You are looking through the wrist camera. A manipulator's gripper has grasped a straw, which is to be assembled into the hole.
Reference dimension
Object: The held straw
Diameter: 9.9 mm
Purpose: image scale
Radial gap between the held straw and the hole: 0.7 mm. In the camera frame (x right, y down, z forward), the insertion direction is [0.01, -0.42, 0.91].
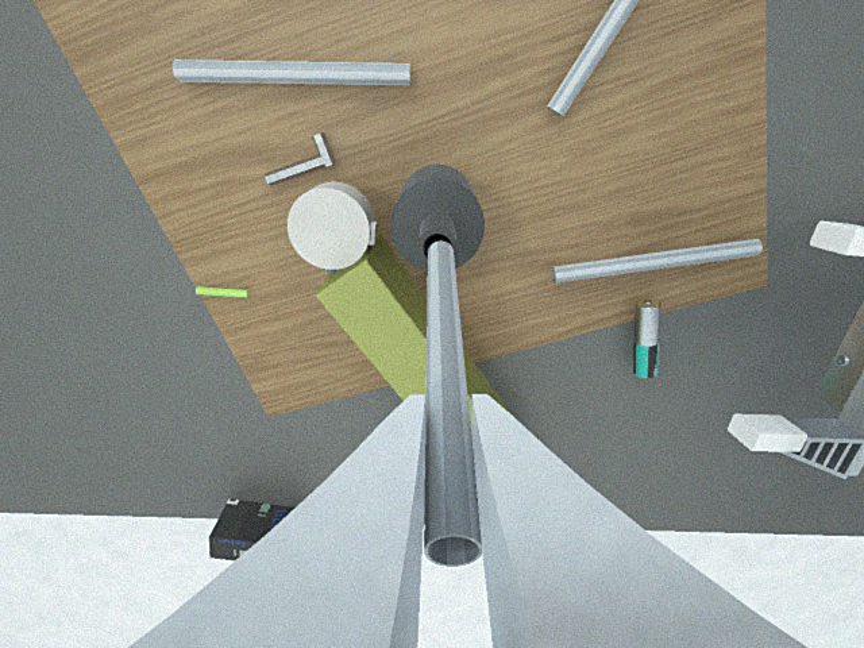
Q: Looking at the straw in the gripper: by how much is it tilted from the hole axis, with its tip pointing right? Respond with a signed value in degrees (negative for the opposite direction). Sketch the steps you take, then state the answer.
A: Tip at (440, 253)
50 mm back along its center line: (443, 326)
If it were straight, that would be at (442, 302)
The difference has a component of 1.3 px right
At about 3.47 px/mm, that's 1.3 / 3.47 = 0.4 mm
Its tail end leans asin(0.4 / 50) = 0° that way
Answer: 0
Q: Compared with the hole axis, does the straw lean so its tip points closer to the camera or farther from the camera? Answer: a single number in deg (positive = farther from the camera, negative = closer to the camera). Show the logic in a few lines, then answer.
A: Tip at (440, 253)
50 mm back along its center line: (443, 326)
If it were straight, that would be at (442, 302)
The difference has a component of 25.0 px farther from the camera
At about 3.18 px/mm, that's 25.0 / 3.18 = 7.9 mm
Its tail end leans asin(7.9 / 50) = 9° that way, so its tip points closer to the camera
Answer: -9
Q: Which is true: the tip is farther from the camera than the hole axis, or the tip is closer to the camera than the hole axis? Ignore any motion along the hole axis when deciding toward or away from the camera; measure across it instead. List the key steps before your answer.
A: Tip at (440, 253), hole at (437, 248)
Gap along the axis ≈ 0.9 mm
Pushed straight in, it lands at (440, 252)
Its miss has a component of 4.5 px farther from the camera
Scale that way ≈ 2.53 px/mm
Offset = 4.5 / 2.53 = 1.8 mm
Answer: farther
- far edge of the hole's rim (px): (437, 262)
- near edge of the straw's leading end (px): (440, 241)
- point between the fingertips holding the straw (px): (448, 428)
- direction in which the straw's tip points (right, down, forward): [0.00, -0.56, 0.83]
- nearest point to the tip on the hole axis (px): (437, 248)
